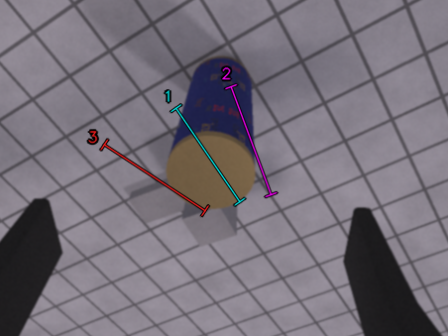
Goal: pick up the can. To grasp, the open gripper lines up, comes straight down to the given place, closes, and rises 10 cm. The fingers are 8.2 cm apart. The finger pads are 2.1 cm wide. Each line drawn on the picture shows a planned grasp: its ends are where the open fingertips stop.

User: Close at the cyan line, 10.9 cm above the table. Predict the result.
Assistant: It's held firmly, and lifts cleanly.
